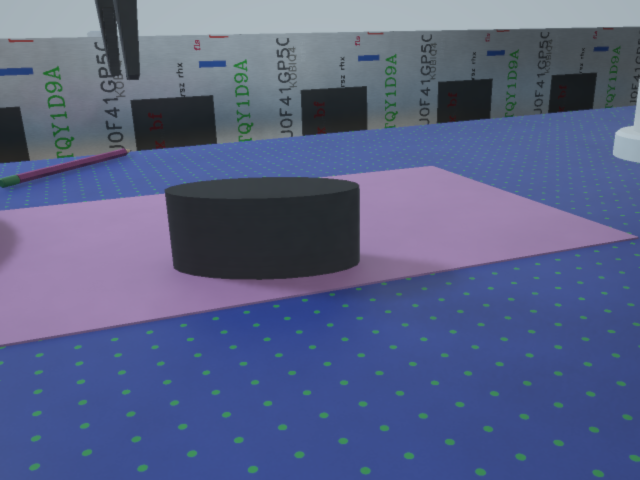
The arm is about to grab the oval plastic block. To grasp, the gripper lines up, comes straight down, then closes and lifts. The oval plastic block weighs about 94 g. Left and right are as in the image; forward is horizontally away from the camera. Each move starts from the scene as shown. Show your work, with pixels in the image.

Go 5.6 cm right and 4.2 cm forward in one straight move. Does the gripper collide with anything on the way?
Path of the gripper's tip: (123, 77) to (272, 69)
Height above the table: 8.7 cm to 8.7 cm
Nothing is in the way.
Answer: No

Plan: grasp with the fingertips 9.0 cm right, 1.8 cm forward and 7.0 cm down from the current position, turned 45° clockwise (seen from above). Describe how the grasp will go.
Open fingertips: (335, 240) and (362, 213)
Their height above the table: 1.7 cm
Way in: clear.
The fingers overlap it by 2.0 cm from their tips.
They only catch its edge, so the first finger pushes it aside.
Answer: A finger catches its edge, and pushes it aside.

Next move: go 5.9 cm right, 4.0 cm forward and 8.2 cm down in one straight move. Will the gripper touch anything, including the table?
Path of the gripper's tip: (123, 77) to (287, 237)
Height above the table: 8.7 cm to 0.5 cm
After 6.7 cm, a finger hits the oval plastic block at (245, 195).
Answer: Yes

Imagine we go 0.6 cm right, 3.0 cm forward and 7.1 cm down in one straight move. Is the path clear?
Path of the gripper's tip: (123, 77) to (175, 225)
Height above the table: 8.7 cm to 1.6 cm
After 6.2 cm, a finger hits the oval plastic block at (180, 195).
Answer: No.

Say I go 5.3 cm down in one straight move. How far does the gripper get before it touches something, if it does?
Path of the gripper's tip: (123, 77) to (140, 207)
Height above the table: 8.7 cm to 3.3 cm
Nothing is in the way.
Answer: All the way
